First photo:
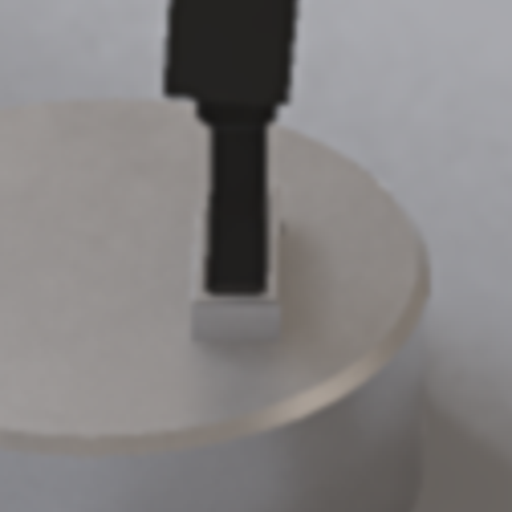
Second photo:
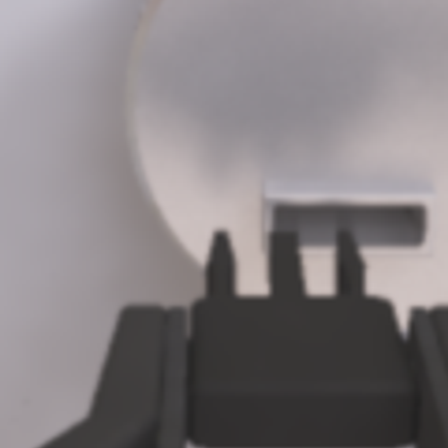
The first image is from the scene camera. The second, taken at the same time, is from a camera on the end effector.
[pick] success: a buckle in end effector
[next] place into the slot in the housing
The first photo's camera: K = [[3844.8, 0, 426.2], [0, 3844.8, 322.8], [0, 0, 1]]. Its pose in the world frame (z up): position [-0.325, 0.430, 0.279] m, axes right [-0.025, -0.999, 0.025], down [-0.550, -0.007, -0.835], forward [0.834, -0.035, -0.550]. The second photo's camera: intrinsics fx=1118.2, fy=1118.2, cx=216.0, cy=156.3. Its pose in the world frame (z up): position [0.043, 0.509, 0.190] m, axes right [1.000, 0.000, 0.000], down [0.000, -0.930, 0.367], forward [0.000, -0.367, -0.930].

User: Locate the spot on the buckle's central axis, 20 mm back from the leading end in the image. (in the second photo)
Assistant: (290, 317)
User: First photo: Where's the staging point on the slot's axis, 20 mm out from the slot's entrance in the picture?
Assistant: (236, 96)
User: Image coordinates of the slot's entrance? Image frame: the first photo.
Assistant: (237, 241)
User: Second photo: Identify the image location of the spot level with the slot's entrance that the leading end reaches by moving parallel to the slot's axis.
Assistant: (279, 228)
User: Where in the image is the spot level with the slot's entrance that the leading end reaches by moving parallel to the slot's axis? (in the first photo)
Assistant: (239, 290)
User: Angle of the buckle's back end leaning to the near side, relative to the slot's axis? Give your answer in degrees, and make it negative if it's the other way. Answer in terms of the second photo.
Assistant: 0
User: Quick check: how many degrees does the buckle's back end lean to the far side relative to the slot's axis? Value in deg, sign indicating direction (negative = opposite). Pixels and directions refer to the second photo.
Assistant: 0
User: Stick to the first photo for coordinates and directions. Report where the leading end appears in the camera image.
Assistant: (239, 238)
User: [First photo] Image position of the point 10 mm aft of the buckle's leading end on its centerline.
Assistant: (239, 164)
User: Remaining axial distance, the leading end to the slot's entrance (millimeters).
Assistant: 7.2 mm
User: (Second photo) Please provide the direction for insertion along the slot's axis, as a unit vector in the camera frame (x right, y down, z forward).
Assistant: [0.00, -0.37, 0.93]
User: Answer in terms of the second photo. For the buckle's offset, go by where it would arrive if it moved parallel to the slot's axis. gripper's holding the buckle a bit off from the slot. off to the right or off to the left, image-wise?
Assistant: to the left
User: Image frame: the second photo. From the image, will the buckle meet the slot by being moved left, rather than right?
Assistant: No
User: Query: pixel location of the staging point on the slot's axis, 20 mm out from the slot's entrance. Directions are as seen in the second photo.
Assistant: (365, 287)
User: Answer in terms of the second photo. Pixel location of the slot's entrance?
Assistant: (349, 225)
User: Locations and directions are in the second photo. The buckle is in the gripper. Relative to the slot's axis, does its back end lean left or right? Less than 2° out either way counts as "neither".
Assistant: neither
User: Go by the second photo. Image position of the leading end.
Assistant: (281, 249)
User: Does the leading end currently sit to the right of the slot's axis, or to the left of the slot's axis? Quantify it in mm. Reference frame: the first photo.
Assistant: 0.2 mm right
